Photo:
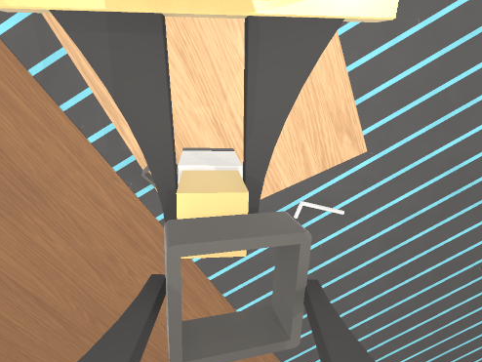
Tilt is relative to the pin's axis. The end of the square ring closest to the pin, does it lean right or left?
It leans left.
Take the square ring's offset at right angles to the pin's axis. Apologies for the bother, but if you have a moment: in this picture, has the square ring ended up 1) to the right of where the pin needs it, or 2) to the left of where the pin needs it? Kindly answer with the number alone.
1
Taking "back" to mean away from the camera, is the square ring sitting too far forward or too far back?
too far back
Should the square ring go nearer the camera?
Yes
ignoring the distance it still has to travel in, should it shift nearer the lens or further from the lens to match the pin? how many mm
nearer the lens, 15.7 mm
